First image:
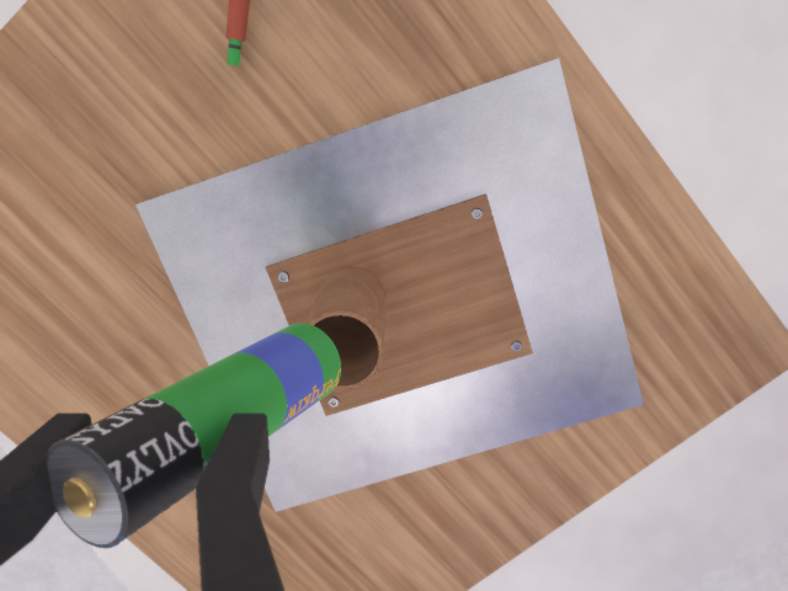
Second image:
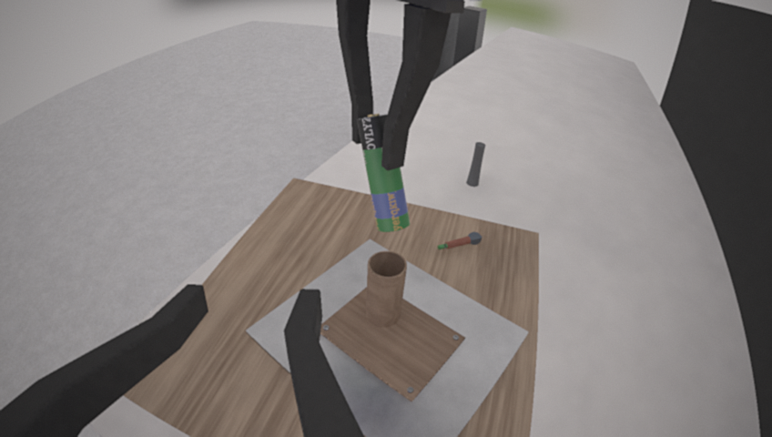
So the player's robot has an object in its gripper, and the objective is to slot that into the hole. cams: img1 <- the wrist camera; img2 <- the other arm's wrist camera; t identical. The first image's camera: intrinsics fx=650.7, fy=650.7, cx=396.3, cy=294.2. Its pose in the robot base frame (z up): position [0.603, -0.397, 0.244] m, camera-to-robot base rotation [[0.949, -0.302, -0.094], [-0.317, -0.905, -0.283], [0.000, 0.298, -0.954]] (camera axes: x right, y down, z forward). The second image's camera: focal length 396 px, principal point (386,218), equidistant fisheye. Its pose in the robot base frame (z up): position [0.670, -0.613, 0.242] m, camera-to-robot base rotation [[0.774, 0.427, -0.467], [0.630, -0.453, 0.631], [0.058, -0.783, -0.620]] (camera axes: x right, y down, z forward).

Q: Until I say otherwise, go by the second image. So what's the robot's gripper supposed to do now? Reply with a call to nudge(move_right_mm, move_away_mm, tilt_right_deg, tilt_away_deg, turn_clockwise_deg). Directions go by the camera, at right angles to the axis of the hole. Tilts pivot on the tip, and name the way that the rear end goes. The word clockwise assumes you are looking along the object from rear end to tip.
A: nudge(-2.0, -9.6, 15, -22, 0)
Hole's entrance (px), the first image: (340,351)
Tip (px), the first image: (308,360)
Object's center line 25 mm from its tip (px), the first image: (248,396)
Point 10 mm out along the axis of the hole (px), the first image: (338,364)
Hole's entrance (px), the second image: (387,263)
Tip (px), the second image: (393,226)
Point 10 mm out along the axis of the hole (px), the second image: (388,252)
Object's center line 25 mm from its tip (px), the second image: (386,188)
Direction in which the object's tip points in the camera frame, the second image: [0.17, 0.95, 0.26]
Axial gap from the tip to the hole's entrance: 23.8 mm
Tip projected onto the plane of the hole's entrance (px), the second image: (391,254)
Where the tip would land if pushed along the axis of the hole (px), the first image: (318,329)

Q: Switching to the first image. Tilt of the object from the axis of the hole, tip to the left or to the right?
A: Right

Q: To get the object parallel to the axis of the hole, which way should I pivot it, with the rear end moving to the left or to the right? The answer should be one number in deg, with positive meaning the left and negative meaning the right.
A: -25.7
